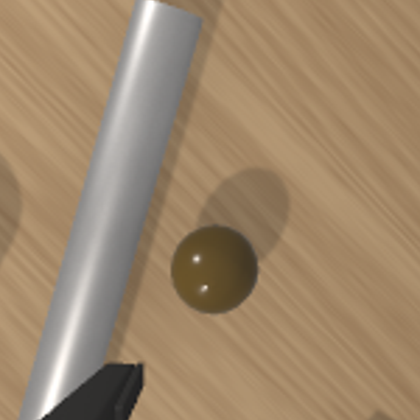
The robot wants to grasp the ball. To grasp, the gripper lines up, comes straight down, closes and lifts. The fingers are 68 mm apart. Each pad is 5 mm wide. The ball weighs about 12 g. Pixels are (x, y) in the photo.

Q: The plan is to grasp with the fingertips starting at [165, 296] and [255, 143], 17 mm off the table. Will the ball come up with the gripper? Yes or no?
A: No
